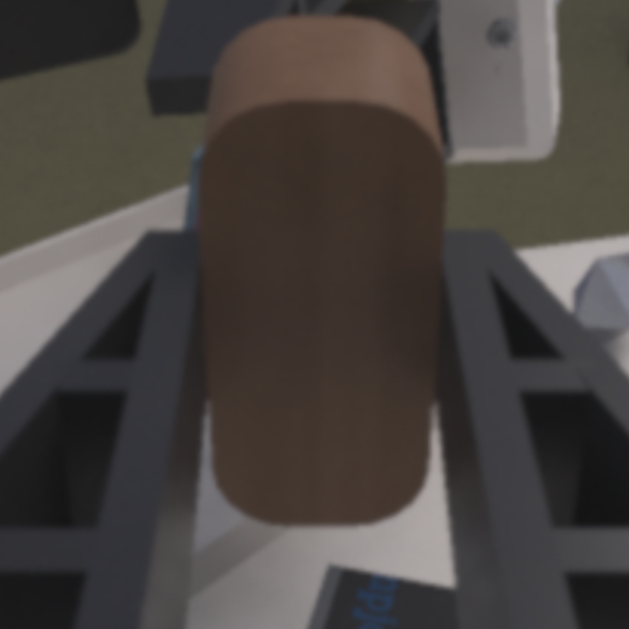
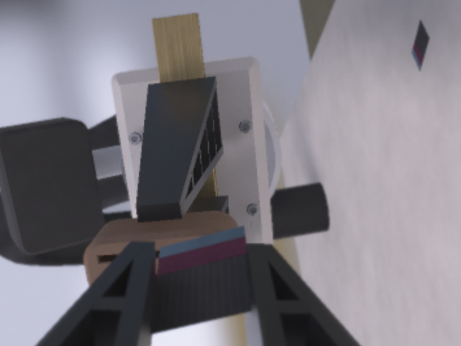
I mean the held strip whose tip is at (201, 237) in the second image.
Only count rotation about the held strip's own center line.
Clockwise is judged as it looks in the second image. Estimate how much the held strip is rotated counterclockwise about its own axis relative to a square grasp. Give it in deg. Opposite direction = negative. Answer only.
18

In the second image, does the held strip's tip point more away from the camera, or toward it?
Away

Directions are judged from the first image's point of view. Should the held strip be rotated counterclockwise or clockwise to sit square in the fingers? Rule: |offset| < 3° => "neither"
Counterclockwise

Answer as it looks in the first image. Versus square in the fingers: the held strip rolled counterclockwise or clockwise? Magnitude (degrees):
18° clockwise
